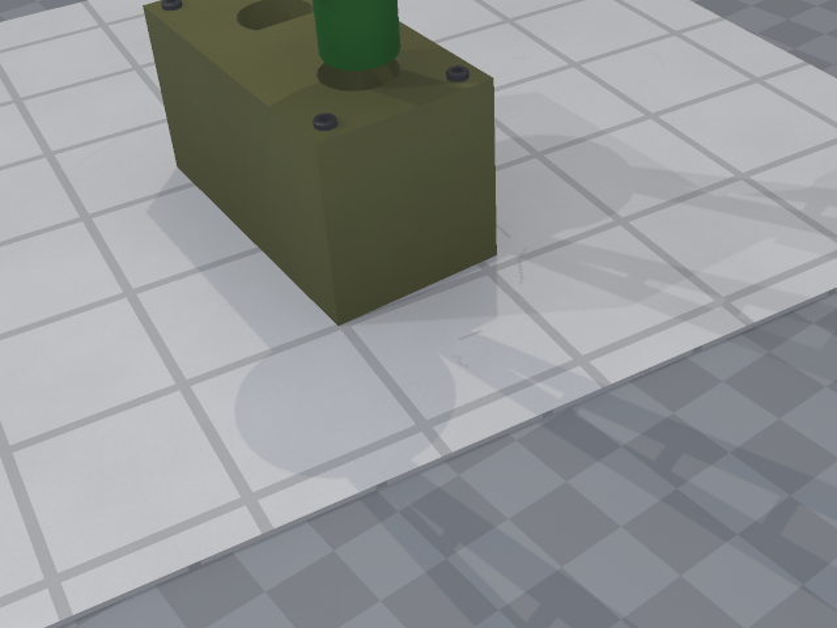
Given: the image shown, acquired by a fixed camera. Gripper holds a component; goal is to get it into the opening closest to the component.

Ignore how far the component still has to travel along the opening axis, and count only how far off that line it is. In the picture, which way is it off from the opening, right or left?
right
